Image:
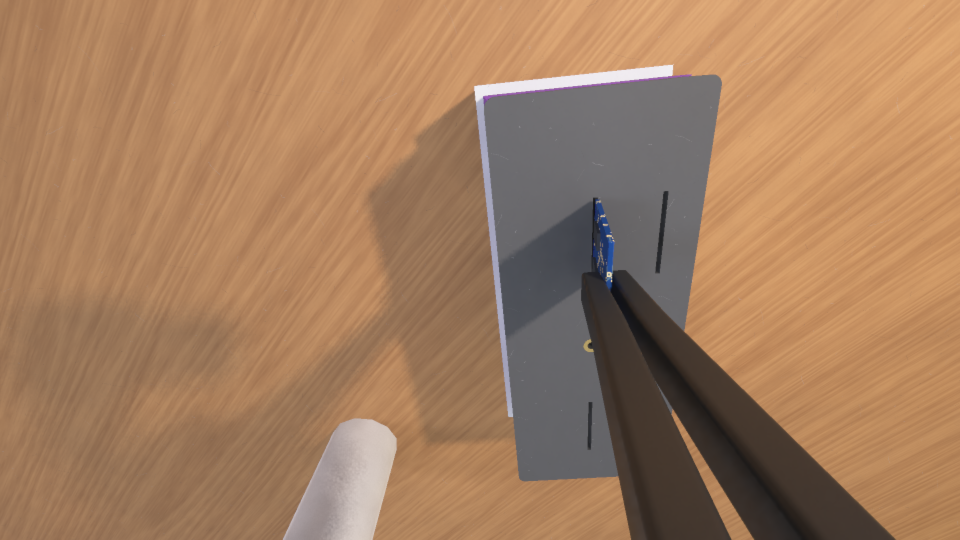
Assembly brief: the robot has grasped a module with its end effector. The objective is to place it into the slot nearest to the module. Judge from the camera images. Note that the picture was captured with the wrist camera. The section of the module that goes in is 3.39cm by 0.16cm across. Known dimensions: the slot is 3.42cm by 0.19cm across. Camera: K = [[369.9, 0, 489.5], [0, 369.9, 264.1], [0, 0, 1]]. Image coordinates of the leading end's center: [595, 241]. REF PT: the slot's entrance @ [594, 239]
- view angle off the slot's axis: 26 deg
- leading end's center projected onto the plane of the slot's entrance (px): [594, 239]
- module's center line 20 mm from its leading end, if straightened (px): [610, 263]
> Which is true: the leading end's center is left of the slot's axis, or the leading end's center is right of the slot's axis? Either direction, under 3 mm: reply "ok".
ok
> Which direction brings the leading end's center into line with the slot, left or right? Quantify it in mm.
0.0 mm
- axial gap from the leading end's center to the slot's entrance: 2.0 mm
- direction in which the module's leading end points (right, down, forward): [0.17, -0.43, 0.89]
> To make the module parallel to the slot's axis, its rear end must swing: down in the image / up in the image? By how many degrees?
1 deg up
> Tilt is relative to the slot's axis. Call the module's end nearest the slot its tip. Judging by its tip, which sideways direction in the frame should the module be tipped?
Left
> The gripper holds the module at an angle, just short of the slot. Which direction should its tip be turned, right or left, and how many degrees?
Left, 9 degrees
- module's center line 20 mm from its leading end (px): [600, 264]
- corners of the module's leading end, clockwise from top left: [595, 199], [599, 199], [596, 280], [591, 280]
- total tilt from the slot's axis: 9 deg
